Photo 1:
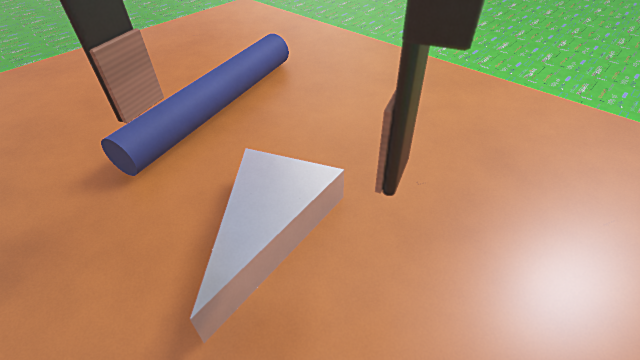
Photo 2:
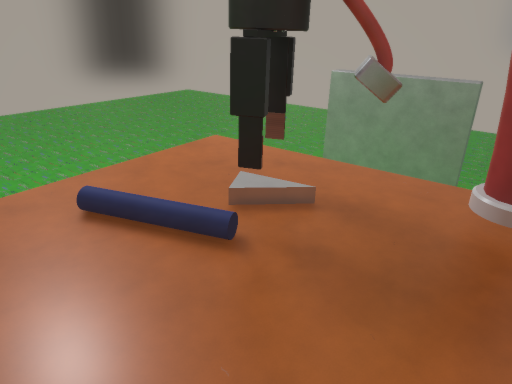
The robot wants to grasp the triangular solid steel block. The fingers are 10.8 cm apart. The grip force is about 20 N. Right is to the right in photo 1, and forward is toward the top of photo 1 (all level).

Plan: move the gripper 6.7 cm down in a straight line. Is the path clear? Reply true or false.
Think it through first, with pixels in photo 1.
Path of the gripper's tip: [251, 137] to [271, 241]
Height above the table: 5.7 cm to -1.1 cm
After 5.7 cm, a finger hits the table at [167, 212].
Answer: false
